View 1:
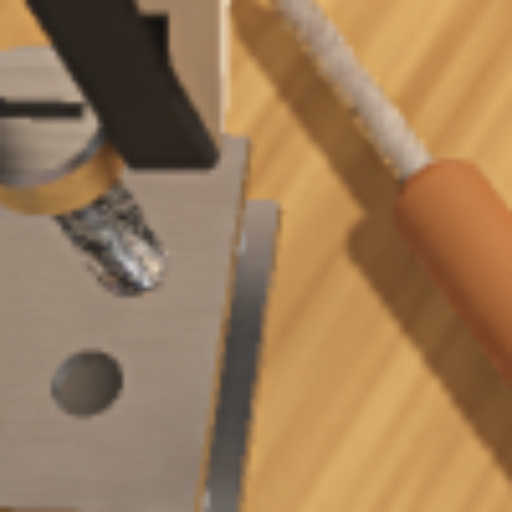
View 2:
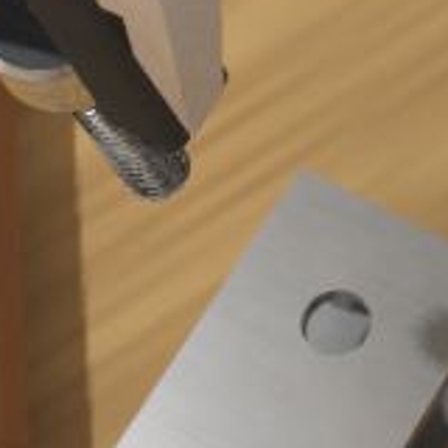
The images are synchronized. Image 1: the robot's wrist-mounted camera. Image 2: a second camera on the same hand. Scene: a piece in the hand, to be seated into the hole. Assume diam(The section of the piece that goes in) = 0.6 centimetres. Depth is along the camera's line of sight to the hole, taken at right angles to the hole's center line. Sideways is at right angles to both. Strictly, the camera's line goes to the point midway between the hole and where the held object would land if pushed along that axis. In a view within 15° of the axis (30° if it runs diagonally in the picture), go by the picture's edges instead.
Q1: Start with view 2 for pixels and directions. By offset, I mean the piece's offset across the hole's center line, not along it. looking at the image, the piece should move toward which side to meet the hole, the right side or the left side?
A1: the right side
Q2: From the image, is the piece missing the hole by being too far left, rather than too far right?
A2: Yes
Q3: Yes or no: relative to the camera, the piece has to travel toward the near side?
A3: Yes
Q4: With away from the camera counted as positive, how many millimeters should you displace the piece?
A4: -9.7 mm
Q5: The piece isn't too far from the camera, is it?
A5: Yes, it is.
